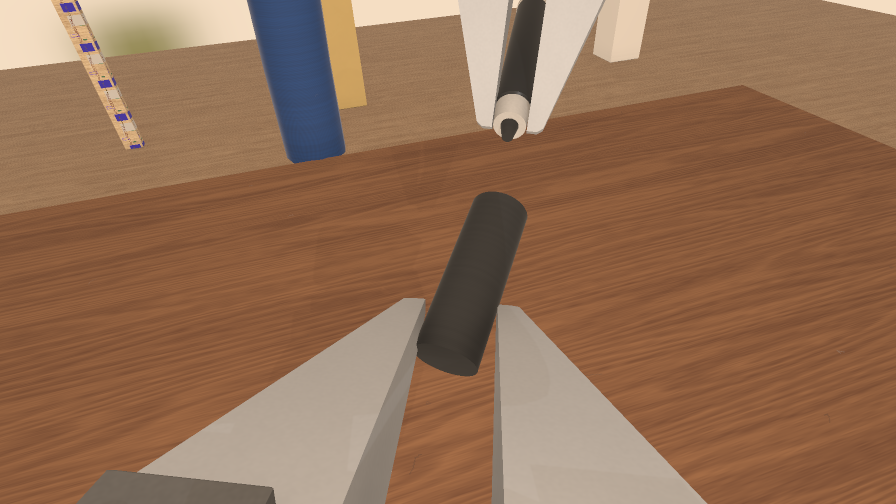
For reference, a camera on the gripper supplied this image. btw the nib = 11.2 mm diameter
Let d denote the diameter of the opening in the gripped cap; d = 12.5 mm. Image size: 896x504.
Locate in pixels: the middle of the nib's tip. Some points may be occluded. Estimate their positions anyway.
(507, 137)
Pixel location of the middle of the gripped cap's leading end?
(499, 210)
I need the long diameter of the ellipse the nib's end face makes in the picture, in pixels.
11
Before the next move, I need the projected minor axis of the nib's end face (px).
9
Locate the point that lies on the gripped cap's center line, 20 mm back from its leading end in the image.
(476, 273)
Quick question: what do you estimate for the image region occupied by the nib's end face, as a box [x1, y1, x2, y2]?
[501, 133, 512, 142]
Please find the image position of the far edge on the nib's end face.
(506, 141)
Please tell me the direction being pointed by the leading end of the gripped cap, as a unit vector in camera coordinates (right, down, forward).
[0.33, -0.79, 0.51]
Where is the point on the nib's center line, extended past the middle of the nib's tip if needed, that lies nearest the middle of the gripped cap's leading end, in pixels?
(491, 214)
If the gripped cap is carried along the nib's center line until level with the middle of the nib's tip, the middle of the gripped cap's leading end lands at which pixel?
(514, 133)
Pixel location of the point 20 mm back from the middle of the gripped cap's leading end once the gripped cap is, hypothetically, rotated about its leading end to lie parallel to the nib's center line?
(487, 272)
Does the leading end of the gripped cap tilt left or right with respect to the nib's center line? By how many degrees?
7° right
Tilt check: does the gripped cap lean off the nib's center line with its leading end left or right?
right
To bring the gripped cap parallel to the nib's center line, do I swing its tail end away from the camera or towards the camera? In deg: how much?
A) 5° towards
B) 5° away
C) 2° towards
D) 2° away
A
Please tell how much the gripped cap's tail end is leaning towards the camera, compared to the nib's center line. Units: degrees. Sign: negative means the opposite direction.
-5
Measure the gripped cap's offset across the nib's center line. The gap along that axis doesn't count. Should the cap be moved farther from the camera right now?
Yes
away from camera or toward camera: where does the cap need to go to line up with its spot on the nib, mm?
away from camera, 2 mm
